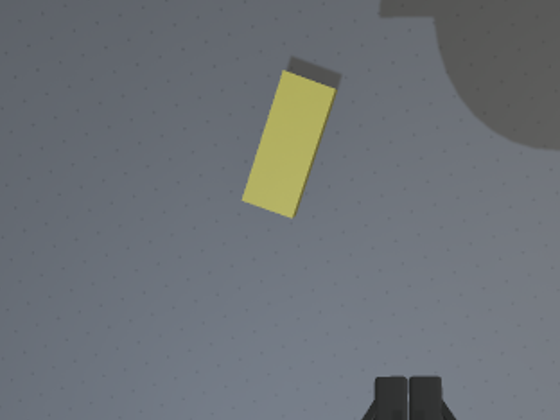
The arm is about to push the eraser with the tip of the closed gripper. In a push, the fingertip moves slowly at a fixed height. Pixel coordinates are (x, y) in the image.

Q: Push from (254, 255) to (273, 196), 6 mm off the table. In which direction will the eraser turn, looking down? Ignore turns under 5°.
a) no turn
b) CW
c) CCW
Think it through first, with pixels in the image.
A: In the image, it goes mostly up.
The center of mass is at (289, 145).
The push's line passes through the center of mass.
Pushing up, through the center of mass, slides it with almost no turn.
Answer: a
